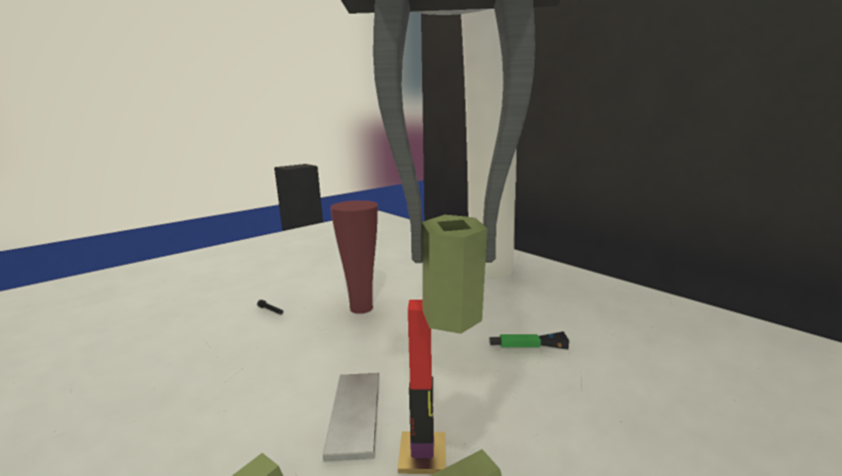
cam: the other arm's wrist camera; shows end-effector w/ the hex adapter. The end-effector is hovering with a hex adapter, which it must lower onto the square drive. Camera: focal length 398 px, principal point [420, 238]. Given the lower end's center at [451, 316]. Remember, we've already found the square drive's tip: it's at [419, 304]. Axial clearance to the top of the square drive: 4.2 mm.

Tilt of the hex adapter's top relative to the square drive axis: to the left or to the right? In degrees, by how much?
1° right

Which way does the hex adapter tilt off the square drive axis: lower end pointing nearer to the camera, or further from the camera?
Further

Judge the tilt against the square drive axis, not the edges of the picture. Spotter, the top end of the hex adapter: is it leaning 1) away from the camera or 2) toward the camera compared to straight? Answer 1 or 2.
2

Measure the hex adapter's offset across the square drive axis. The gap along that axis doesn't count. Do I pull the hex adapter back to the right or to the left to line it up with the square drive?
left

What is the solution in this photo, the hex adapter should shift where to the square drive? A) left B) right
A

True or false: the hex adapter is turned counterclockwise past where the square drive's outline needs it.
True

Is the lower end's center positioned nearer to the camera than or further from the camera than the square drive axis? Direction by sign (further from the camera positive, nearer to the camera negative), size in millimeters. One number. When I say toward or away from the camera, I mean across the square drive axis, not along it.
-21.0

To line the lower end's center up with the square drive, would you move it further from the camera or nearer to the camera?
Further

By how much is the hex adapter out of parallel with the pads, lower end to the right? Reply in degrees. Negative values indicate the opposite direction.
-1
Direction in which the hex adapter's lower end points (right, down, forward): [0.01, 0.93, 0.38]
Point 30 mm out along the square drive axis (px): [418, 254]
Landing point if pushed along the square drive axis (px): [451, 323]
